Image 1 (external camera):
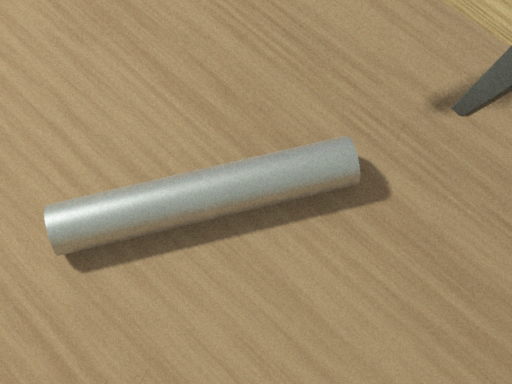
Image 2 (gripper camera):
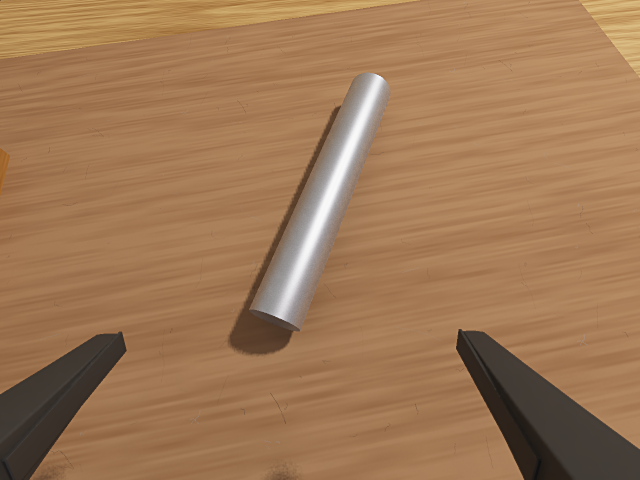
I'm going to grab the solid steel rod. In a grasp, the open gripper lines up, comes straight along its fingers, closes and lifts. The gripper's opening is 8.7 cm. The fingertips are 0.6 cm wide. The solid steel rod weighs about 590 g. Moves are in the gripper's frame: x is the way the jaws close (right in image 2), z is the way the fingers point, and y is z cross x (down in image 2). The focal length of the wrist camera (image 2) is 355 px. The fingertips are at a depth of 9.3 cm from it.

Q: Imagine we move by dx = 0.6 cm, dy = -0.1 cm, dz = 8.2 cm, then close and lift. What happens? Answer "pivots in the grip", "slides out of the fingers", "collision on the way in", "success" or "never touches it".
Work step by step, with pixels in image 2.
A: Open fingertips: (226, 233) and (408, 231)
Their height above the table: 2.3 cm
Way in: clear.
The fingers overlap it by 0.7 cm from their tips.
They meet a corner or a slope.
That's too steep for friction to hold.
Answer: slides out of the fingers

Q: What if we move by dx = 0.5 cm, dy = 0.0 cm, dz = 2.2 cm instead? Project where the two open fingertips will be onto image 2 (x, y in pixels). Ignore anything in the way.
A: (175, 298) and (448, 296)

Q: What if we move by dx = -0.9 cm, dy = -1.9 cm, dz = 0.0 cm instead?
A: (73, 277) and (429, 274)

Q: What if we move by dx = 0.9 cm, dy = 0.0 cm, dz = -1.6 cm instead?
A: (125, 386) and (525, 385)

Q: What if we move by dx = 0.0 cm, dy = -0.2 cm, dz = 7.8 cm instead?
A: (212, 234) and (398, 231)

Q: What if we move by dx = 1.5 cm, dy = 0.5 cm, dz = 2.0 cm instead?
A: (206, 315) and (479, 313)

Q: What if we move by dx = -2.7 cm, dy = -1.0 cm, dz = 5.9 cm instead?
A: (130, 233) and (342, 230)

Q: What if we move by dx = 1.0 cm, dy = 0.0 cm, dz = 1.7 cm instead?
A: (187, 306) and (471, 303)
